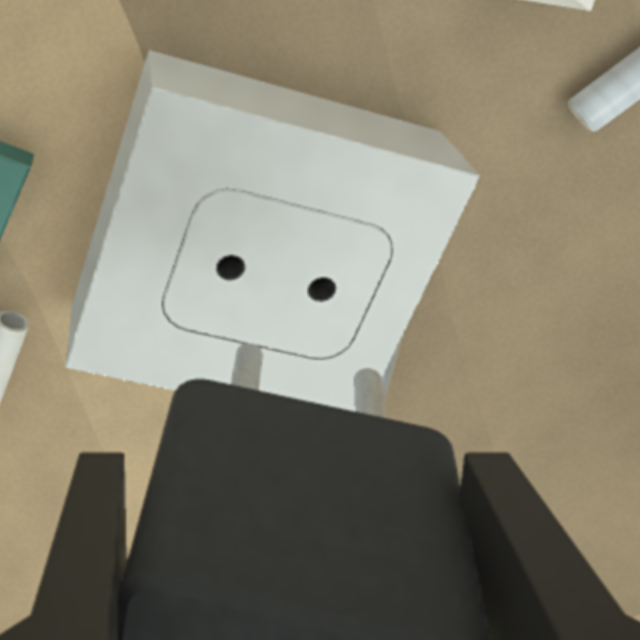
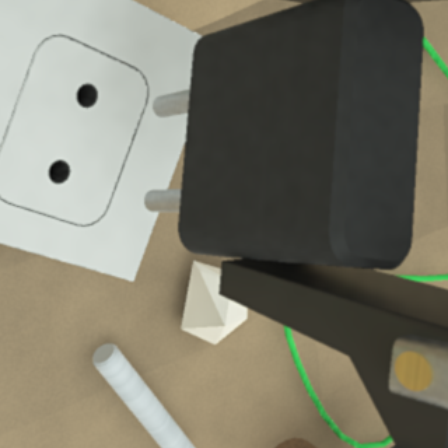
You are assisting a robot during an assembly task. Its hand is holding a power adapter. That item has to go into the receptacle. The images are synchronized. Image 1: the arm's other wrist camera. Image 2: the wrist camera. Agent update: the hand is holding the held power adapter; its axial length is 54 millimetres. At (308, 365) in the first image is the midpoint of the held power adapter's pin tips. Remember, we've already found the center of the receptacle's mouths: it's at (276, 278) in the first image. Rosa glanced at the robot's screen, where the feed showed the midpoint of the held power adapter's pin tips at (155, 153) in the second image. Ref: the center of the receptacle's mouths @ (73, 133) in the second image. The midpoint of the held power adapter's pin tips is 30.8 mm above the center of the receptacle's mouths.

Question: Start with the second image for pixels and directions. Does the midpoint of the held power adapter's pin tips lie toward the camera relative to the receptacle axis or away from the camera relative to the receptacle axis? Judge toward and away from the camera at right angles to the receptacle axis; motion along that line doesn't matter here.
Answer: Away

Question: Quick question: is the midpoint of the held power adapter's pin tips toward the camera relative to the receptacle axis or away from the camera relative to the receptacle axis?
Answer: Away

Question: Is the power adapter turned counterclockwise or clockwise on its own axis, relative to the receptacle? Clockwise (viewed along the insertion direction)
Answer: Counterclockwise

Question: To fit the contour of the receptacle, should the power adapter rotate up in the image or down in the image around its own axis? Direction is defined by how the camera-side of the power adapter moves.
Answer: Up

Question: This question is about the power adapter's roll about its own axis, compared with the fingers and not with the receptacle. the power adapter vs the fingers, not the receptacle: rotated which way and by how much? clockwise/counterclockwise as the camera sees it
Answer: clockwise, 8°

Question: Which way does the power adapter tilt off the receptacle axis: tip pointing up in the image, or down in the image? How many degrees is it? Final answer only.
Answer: Down, 13 degrees

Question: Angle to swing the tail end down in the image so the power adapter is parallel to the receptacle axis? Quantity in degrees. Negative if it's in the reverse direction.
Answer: 13
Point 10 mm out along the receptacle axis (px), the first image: (285, 307)
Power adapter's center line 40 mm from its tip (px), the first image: (300, 565)
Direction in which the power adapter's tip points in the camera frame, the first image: [0.17, -0.37, 0.92]
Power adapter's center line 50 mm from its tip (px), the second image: (363, 129)
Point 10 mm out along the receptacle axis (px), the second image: (93, 139)
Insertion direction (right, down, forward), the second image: [-0.44, -0.18, 0.88]
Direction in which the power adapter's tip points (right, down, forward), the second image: [-0.48, 0.04, 0.87]
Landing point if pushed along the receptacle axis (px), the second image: (84, 134)
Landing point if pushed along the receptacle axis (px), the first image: (277, 265)

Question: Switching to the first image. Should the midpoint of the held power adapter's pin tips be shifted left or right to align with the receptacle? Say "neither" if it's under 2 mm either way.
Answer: neither

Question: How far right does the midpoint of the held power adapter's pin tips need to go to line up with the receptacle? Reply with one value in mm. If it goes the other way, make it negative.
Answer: -1
